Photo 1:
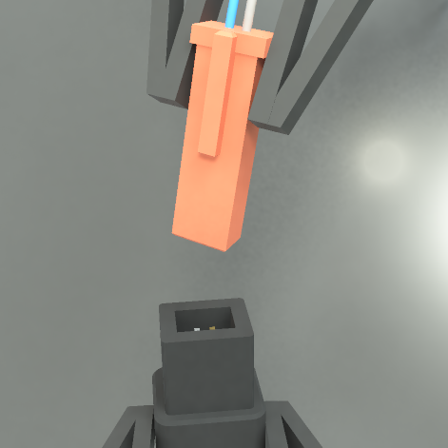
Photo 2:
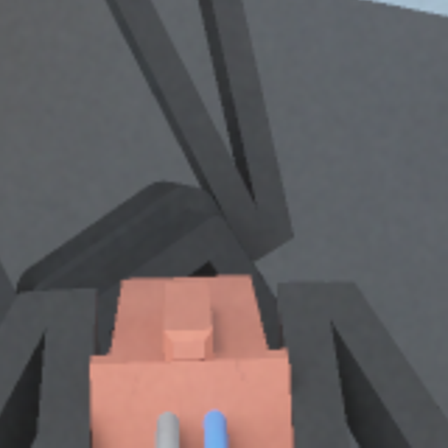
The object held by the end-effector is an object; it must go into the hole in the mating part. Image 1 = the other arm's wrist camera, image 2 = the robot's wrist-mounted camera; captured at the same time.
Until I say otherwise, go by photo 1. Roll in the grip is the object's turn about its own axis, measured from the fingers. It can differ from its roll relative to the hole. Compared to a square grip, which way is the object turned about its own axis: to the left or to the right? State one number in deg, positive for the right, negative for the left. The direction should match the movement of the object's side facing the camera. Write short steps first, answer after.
Across its tip, its midline runs from [180, 228] to [232, 246]
Square in the fingers, that would run from [180, 228] to [232, 246]
So it's rolled about 0°
Answer: 0
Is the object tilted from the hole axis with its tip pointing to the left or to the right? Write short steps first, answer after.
Tip at [205, 237]
20 mm back along its center line: [230, 74]
If it were straight, that would be at [200, 72]
The difference has a component of 29.9 px to the right
At about 9.15 px/mm, that's 29.9 / 9.15 = 3.3 mm
Its tail end leans asin(3.3 / 20) = 9° that way, so its tip points to the left
Answer: left
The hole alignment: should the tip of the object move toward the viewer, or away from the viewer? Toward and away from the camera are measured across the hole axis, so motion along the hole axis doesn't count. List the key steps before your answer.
Tip at [205, 237], hole at [204, 319]
Gap along the axis ≈ 12.9 mm
Pushed straight in, it lands at [208, 329]
Its miss has a component of 10.5 px toward the viewer
Scale that way ≈ 4.44 px/mm
Offset = 10.5 / 4.44 = 2.4 mm
Answer: away
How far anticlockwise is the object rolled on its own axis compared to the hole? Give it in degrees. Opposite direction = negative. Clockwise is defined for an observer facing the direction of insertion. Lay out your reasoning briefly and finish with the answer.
Across its tip, its midline runs from [180, 228] to [232, 246]
Matched to the hole, that would run from [176, 235] to [234, 239]
So it's rolled about 31° clockwise
Answer: -31
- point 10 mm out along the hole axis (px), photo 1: [202, 249]
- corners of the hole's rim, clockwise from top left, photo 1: [174, 310], [230, 306], [235, 327], [176, 332]
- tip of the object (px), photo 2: [187, 319]
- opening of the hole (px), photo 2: [181, 331]
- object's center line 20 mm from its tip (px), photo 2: [190, 398]
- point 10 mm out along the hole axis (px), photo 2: [208, 349]
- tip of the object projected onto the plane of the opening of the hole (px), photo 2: [156, 299]
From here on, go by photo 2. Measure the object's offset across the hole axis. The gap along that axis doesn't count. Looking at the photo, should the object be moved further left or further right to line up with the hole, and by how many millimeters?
Further right, 1.6 mm
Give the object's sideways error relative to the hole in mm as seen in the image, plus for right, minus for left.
-1.6 mm
